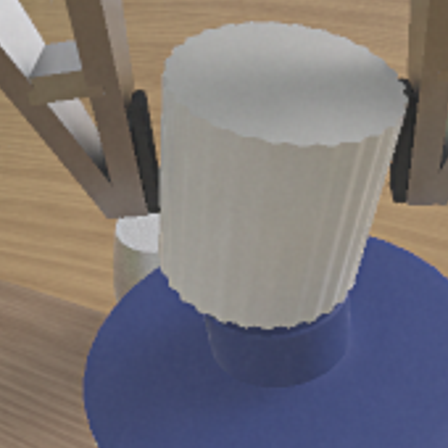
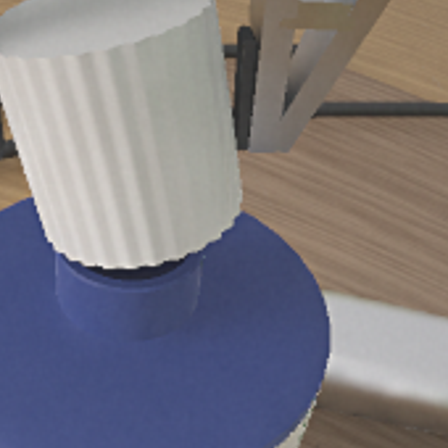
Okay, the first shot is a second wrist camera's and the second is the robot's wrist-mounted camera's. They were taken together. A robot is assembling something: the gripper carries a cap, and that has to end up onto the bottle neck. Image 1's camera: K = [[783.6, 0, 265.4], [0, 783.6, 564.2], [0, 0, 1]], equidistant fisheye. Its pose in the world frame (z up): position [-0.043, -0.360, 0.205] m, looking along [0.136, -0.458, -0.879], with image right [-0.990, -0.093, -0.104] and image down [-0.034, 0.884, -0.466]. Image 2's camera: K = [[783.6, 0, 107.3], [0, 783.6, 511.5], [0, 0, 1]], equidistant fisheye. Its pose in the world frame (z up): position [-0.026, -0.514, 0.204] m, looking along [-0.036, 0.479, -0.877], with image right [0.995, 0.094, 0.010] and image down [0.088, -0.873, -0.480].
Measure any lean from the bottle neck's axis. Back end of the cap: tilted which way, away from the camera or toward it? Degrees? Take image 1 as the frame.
Toward the camera, 6°

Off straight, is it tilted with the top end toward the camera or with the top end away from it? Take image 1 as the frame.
Top toward

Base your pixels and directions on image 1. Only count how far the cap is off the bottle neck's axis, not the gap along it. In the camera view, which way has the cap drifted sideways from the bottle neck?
To the left

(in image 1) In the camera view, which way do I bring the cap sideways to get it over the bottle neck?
To the right

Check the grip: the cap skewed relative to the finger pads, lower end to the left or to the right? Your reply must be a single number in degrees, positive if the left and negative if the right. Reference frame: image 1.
9
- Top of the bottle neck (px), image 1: [273, 285]
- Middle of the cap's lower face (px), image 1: [258, 254]
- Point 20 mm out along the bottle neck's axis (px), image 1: [256, 158]
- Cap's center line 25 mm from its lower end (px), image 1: [284, 90]
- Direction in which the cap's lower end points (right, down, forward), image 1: [-0.11, 0.39, 0.92]
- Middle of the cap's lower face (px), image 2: [142, 206]
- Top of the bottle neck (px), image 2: [129, 238]
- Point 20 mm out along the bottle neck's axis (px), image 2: [135, 108]
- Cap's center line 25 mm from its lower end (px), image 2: [99, 24]
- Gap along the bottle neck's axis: 5.4 mm
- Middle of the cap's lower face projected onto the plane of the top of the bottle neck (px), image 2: [140, 238]
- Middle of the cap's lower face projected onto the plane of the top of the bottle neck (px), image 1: [263, 285]

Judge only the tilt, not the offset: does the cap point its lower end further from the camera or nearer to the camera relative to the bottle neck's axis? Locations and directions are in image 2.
Nearer
